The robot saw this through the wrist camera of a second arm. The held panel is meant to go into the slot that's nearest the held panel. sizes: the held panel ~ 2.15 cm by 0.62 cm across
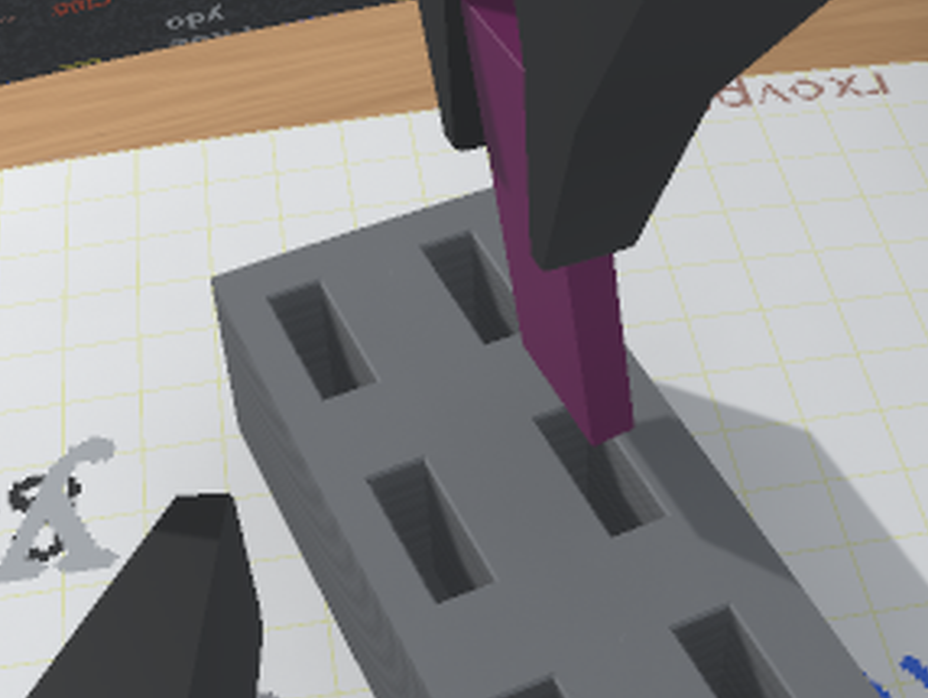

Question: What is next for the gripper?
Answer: Swing the held panel's upper end 6 deg right and 2 deg to the far side, pivoting on its lower end. Shift the held panel 3.2 mm right and 5.9 mm to the near side. Then guide it straight in.
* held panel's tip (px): (577,386)
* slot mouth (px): (599,465)
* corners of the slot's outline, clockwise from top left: (535,418), (588,399), (667,514), (612,535)
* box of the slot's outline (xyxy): [535, 399, 667, 535]
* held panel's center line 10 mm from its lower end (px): (569,335)
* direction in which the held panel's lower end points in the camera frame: [0.09, 0.61, 0.79]

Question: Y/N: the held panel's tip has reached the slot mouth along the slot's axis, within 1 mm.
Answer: no
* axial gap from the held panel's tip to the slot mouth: 9.1 mm
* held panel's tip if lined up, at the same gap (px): (600,418)
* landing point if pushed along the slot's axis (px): (577,432)
